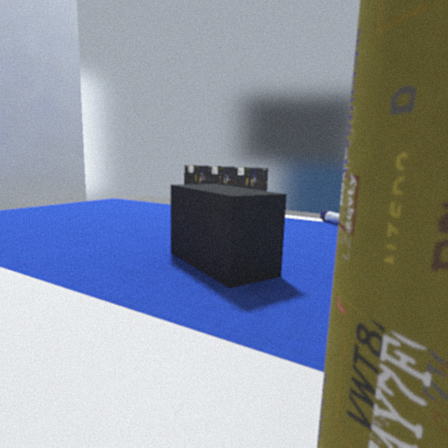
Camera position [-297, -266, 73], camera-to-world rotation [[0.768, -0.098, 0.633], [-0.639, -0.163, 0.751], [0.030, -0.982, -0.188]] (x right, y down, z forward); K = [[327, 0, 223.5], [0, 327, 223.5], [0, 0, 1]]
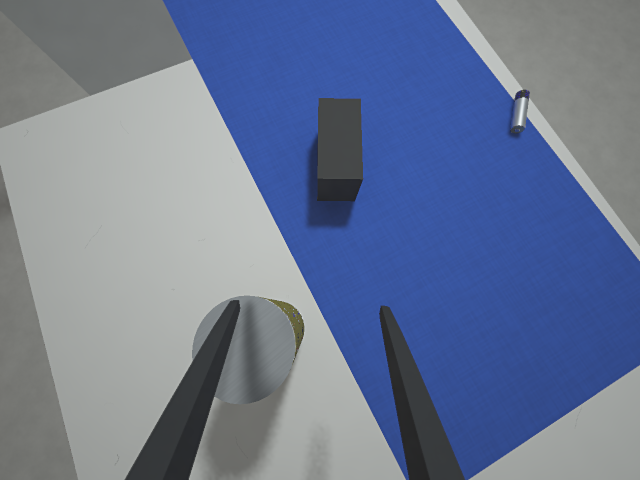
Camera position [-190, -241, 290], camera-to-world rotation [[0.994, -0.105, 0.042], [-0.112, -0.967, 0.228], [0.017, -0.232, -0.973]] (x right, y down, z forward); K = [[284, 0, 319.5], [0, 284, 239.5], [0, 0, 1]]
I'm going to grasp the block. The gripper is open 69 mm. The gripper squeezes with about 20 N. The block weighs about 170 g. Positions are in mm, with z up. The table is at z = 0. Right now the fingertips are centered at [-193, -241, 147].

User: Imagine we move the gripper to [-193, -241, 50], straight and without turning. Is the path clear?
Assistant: No.

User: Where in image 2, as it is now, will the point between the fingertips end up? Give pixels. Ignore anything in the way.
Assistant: [312, 307]
